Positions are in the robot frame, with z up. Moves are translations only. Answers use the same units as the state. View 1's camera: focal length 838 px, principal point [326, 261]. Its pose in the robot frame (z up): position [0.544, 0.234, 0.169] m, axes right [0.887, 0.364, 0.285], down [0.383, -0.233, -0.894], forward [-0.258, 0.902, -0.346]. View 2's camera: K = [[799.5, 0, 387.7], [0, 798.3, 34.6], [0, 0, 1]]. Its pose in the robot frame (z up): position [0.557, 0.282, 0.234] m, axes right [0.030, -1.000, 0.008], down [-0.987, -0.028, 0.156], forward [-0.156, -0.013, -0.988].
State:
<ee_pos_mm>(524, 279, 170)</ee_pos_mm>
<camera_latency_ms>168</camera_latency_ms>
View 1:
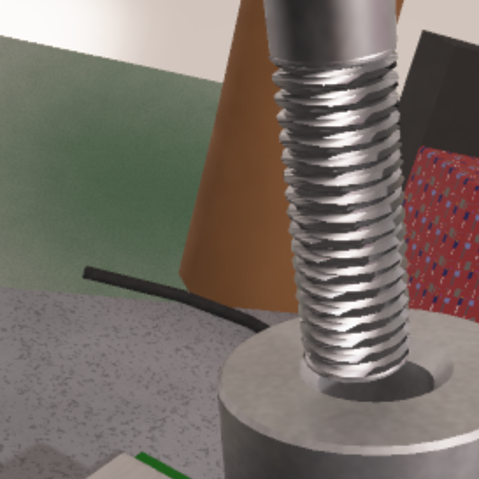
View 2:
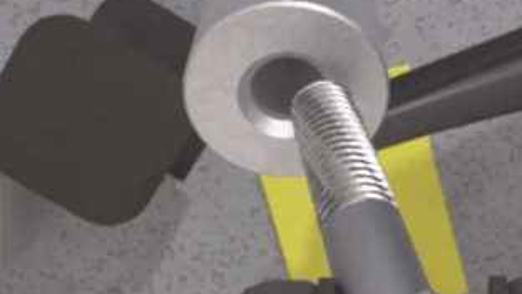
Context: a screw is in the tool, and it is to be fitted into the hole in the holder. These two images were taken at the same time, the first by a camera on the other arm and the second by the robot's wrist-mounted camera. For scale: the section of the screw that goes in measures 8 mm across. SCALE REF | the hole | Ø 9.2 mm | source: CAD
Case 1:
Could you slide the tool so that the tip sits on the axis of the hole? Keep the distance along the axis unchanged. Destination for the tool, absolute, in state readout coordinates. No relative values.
(524, 283, 170)
